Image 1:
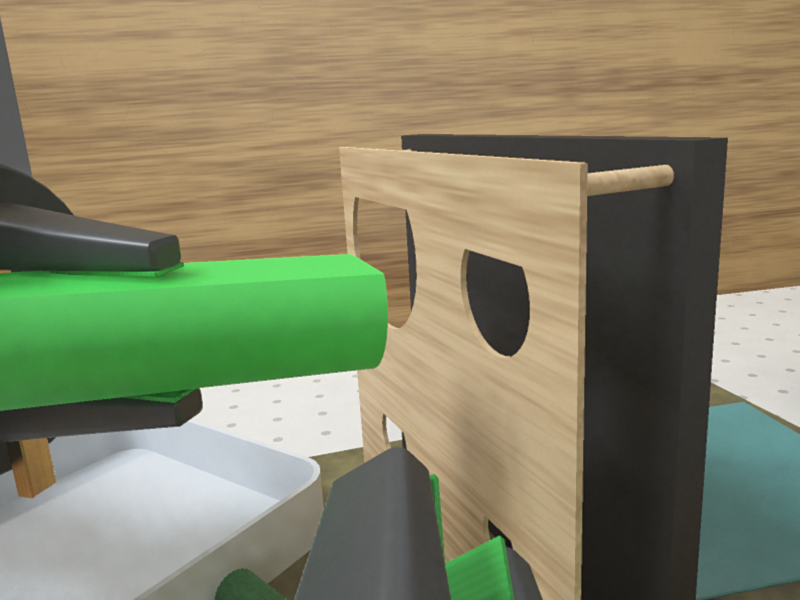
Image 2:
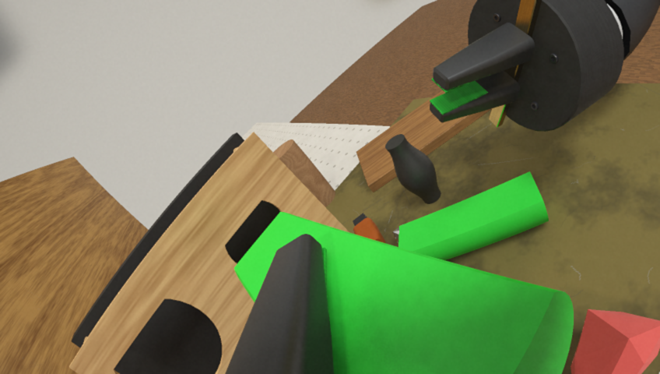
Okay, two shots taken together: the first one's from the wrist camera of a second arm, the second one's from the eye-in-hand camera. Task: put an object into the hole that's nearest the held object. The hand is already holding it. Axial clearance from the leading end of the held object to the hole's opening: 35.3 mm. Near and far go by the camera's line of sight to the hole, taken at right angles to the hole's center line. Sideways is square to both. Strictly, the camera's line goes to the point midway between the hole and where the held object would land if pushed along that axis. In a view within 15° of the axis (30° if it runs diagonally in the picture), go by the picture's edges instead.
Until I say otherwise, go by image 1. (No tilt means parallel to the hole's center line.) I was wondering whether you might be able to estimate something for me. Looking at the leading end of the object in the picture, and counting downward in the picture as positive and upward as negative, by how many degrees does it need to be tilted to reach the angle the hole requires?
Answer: -5°

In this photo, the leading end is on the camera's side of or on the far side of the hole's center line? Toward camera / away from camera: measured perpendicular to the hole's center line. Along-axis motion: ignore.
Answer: far side

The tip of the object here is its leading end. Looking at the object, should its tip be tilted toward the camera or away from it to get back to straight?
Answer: away

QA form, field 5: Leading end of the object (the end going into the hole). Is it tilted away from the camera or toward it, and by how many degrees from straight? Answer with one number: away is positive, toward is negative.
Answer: -3°

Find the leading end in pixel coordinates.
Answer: [366, 301]

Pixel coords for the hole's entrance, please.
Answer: [492, 293]

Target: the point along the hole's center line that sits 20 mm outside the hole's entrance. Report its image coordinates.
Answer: [427, 305]

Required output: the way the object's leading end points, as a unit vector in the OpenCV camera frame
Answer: [0.94, -0.07, 0.33]

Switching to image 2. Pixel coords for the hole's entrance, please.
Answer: [257, 235]

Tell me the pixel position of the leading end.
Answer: [275, 255]

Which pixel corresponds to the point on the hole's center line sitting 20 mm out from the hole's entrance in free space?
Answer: [273, 242]

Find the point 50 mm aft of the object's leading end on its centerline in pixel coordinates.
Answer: [333, 297]

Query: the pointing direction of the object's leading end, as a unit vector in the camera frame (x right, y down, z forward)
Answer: [-0.46, -0.03, 0.89]

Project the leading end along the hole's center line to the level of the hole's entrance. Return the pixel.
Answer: [247, 240]

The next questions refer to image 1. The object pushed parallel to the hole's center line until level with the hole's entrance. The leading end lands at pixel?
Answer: [482, 281]

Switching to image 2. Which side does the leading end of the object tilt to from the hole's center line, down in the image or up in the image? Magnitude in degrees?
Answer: up, 4°

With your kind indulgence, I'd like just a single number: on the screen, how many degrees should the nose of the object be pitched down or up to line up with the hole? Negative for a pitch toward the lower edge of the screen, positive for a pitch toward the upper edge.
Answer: -4°
